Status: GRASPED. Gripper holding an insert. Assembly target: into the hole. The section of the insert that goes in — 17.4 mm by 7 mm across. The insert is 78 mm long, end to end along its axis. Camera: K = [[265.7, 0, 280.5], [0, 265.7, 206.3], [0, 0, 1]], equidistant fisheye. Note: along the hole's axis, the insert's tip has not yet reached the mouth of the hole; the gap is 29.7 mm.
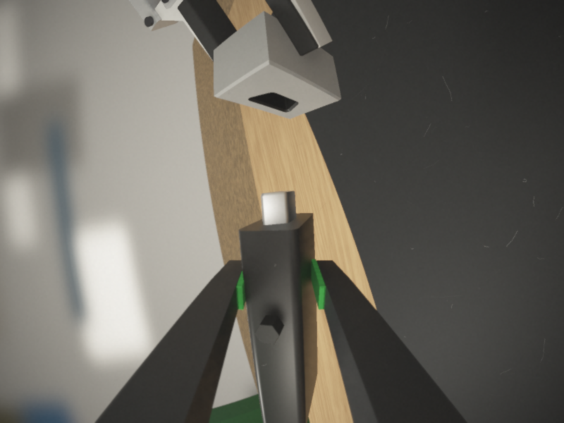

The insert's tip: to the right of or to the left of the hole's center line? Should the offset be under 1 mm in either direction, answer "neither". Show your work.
Leading end at [280, 191], hole at [277, 102]
Gap along the axis ≈ 29.7 mm
Pushed straight in, it lands at [271, 100]
Its miss has a component of 5.6 px to the left
Scale that way ≈ 3.1 px/mm
Offset = 5.6 / 3.1 = 1.8 mm
Answer: left
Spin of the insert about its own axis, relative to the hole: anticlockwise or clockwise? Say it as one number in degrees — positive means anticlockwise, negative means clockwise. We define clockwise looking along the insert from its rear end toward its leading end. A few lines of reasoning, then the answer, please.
Across its leading end, its midline runs from [269, 192] to [291, 191]
Matched to the hole, that would run from [272, 192] to [288, 191]
So it's rolled about 28° clockwise
Answer: -28
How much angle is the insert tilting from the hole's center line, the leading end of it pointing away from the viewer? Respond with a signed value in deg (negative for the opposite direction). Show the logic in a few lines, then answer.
If it were straight, the insert would be seen about 84° from end-on
It's seen about 91° from end-on
Its rear end leans 91 - 84 = 7° away from the viewer, so its leading end points toward the viewer
Answer: -7
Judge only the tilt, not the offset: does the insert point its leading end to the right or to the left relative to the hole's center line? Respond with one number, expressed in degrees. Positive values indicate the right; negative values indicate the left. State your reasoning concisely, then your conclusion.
Leading end at [280, 191]
50 mm back along its center line: [289, 339]
If it were straight, that would be at [295, 348]
The difference has a component of 5.2 px to the left
At about 3.04 px/mm, that's 5.2 / 3.04 = 1.7 mm
Its rear end leans asin(1.7 / 50) = 2° that way, so its leading end points to the right
Answer: 2
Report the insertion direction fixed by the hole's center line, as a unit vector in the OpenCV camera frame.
[-0.10, -0.99, 0.05]
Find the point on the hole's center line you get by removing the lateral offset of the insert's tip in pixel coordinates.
[286, 191]
